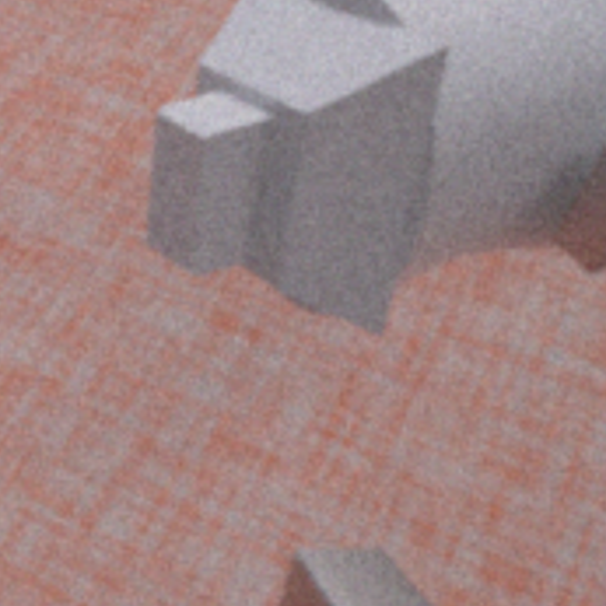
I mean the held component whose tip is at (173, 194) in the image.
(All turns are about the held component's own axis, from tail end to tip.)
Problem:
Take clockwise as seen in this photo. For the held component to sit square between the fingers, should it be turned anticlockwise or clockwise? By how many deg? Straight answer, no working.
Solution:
Clockwise, 18.5 deg
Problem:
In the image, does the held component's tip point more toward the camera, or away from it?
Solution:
Toward
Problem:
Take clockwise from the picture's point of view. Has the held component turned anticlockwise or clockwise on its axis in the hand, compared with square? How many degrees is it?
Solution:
Anticlockwise, 18.5 deg
